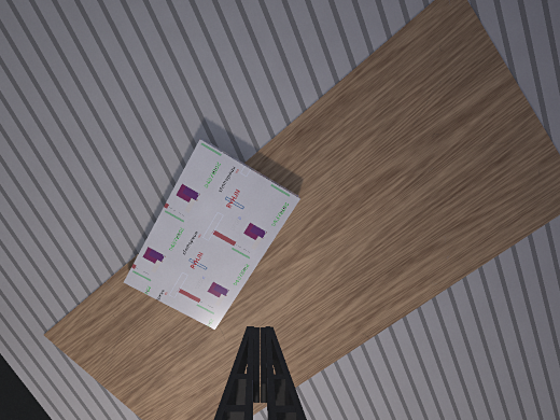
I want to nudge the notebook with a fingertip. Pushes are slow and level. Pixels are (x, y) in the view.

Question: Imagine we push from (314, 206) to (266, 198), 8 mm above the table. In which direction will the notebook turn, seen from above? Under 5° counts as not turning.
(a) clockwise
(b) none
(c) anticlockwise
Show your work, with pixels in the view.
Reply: In the view, it goes mostly left.
The center of mass is at (209, 239).
The push's line passes above the center of mass.
Pushing left, above the center of mass, turns it counterclockwise.
Answer: c
